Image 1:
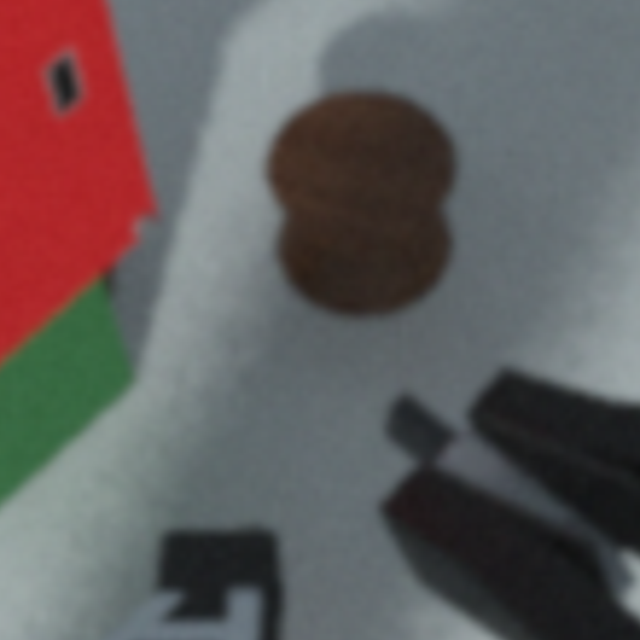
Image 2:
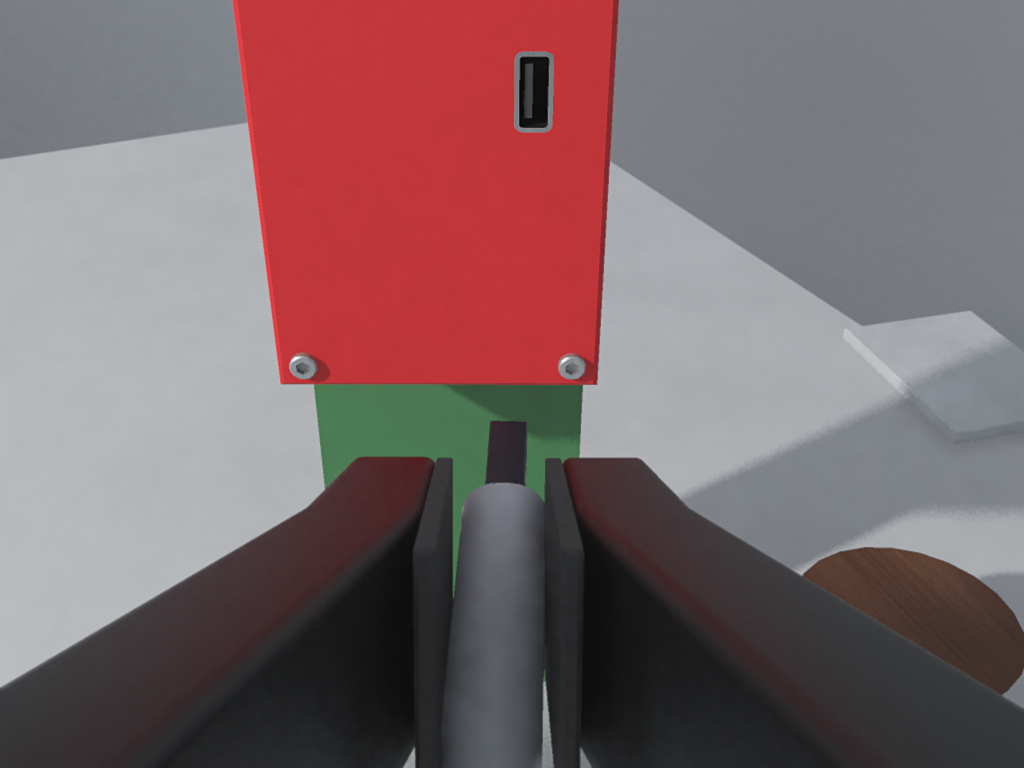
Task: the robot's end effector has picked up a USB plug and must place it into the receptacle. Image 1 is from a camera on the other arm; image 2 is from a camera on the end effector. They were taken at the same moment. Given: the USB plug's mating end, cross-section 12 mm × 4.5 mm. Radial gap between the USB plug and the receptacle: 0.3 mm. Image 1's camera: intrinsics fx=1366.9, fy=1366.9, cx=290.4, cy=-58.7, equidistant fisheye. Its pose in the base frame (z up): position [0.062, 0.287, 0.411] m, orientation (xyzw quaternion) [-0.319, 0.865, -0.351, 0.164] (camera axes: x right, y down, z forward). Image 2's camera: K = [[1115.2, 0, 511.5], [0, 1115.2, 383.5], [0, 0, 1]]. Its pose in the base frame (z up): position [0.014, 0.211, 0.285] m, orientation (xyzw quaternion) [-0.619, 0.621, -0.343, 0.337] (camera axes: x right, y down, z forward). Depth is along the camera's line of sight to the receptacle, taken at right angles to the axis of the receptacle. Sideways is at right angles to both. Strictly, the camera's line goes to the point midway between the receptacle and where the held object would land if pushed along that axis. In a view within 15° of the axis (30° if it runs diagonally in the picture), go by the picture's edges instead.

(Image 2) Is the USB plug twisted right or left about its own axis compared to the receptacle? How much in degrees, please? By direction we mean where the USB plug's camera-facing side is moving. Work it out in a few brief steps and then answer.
Across its leading end, its midline runs from (490, 457) to (526, 458)
Matched to the receptacle, that would run from (490, 457) to (526, 458)
So it's rolled about 0°
Answer: 0°
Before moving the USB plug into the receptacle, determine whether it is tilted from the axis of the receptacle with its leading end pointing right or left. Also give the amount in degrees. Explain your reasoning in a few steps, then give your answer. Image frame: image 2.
Leading end at (508, 457)
30 mm back along its center line: (497, 653)
If it were straight, that would be at (509, 636)
The difference has a component of 13.6 px left
At about 9.99 px/mm, that's 13.6 / 9.99 = 1.4 mm
Its tail end leans asin(1.4 / 30) = 3° that way, so its leading end points right
Answer: right, 3°
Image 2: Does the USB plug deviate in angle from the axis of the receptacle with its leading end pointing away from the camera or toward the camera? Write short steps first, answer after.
If it were straight, the USB plug would be seen about 36° from end-on
It's seen about 41° from end-on
Its tail end leans 41 - 36 = 5° away from the camera, so its leading end points toward the camera
Answer: toward
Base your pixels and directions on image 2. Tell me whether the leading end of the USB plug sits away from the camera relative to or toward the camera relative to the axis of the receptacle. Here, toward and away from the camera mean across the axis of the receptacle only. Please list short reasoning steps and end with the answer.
Image 2: leading end at (508, 457), receptacle at (533, 92)
Image 1: leading end at (394, 413), receptacle at (64, 83)
Let g be the gap along the axis, d the offset away from image 2's camera, and s the offset to the right in image 2
s ≈ -5.6 mm
In image 2 it looks 42.8 mm out along the axis: 0.31 g + 0.95 d + 0.04 s = 42.8
In image 1 it looks 75.3 mm out along the axis: 0.82 g + 0.54 d + 0.21 s = 75.3
Solving: g = 80.8 mm, d = 18.9 mm
Answer: away
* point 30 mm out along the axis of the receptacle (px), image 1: (180, 170)
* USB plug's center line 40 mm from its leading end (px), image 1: (581, 565)
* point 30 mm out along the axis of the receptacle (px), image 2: (538, 155)
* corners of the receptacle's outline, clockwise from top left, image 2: (519, 56), (549, 56), (547, 127), (518, 127)
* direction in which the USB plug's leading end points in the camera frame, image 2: [0.04, -0.61, 0.80]
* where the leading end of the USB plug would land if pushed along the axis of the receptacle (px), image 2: (506, 195)
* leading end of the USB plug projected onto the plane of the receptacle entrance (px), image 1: (65, 162)
